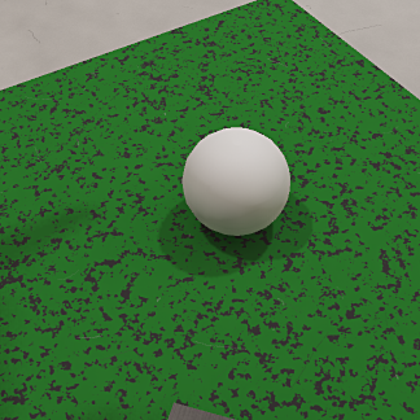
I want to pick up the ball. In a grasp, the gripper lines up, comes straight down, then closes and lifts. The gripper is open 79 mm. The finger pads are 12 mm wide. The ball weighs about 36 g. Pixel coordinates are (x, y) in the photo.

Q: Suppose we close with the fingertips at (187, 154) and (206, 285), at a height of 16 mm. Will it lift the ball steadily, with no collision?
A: No
